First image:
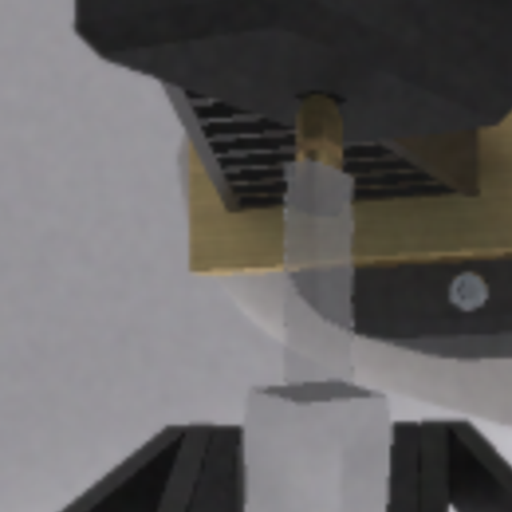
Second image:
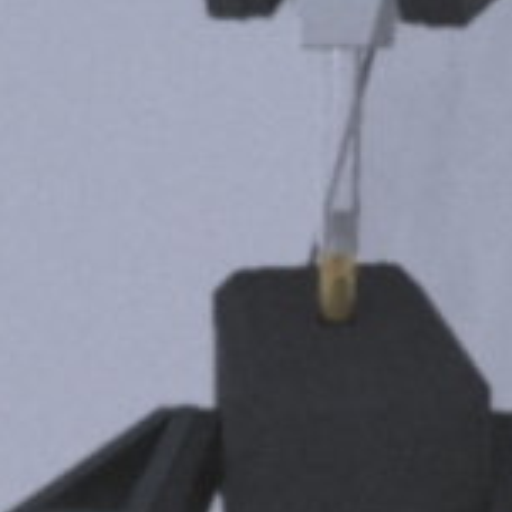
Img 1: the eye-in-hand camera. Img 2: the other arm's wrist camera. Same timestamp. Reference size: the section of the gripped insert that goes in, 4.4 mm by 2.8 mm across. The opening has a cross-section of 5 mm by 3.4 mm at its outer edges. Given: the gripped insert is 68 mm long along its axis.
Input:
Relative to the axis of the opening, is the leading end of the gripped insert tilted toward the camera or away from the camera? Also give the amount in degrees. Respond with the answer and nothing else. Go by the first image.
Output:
Away, 5 degrees

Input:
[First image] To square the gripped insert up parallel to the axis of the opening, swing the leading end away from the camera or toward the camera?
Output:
Toward

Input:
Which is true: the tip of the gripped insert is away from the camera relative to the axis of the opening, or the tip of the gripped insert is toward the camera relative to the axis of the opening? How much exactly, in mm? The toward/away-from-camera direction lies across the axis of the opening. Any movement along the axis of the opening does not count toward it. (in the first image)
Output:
Toward, 0.1 mm

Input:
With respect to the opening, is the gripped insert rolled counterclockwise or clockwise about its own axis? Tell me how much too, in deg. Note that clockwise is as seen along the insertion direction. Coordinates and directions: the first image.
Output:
Unclear from this view: somewhere between 27 degrees clockwise and 6 degrees counterclockwise. A closer look or another angle would help.

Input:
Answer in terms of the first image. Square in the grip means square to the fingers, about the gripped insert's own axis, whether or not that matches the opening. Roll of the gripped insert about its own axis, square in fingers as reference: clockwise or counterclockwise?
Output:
Counterclockwise
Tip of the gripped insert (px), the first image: (319, 100)
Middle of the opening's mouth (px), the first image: (320, 98)
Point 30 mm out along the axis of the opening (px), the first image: (320, 487)
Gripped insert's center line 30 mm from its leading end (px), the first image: (318, 487)
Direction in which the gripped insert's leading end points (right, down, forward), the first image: [-0.01, -0.94, 0.34]
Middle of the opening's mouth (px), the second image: (336, 319)
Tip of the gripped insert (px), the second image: (336, 316)
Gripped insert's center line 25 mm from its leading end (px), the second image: (341, 22)
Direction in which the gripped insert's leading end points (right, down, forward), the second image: [-0.02, 1.00, 0.07]
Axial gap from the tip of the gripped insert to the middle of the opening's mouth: 0.2 mm
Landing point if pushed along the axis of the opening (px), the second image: (336, 319)
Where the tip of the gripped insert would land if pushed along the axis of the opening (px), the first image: (319, 97)
